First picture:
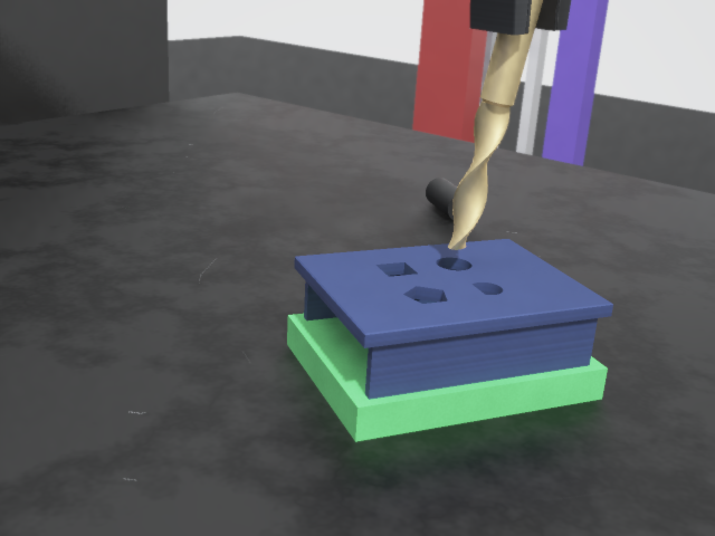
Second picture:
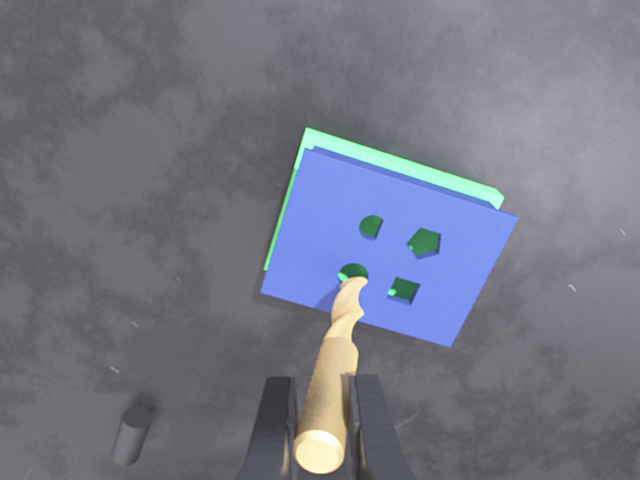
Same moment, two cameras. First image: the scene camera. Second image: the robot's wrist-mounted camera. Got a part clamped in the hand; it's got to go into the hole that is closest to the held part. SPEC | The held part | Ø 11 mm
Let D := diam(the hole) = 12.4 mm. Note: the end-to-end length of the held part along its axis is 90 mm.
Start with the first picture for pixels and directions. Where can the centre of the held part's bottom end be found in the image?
(457, 246)
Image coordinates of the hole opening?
(453, 263)
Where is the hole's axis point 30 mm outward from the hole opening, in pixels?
(463, 179)
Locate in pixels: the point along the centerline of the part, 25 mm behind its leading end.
(476, 176)
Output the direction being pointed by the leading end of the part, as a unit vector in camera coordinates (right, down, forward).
[-0.22, 0.92, 0.34]
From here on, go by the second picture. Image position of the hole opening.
(353, 276)
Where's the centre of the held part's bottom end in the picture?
(353, 283)
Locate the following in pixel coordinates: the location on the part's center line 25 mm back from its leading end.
(347, 312)
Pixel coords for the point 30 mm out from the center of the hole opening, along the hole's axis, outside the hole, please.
(356, 317)
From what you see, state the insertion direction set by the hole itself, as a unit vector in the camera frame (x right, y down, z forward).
[0.03, -0.40, 0.92]
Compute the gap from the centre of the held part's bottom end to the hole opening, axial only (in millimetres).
7
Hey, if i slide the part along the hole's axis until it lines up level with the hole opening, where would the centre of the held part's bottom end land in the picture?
(353, 275)
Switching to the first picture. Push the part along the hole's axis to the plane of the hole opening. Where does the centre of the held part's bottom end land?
(455, 264)
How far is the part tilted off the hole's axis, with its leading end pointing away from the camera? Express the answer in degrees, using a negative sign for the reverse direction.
-2
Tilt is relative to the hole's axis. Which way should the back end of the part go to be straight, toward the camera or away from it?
Toward the camera, by 2°.
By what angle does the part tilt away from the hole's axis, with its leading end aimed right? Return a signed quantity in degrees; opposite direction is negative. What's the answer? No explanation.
-9
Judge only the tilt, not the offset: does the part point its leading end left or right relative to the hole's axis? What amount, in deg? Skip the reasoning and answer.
9 deg left
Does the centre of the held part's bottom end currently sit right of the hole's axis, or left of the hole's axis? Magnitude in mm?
0 mm
